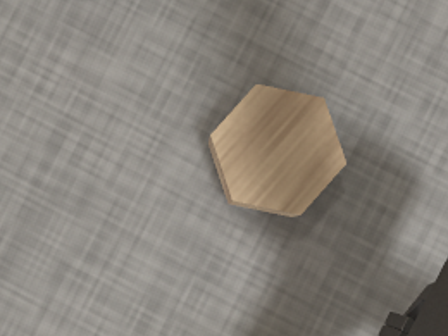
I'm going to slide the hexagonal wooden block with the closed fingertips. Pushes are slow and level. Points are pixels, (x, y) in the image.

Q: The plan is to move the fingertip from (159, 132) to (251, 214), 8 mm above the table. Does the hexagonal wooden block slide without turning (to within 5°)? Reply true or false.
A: false
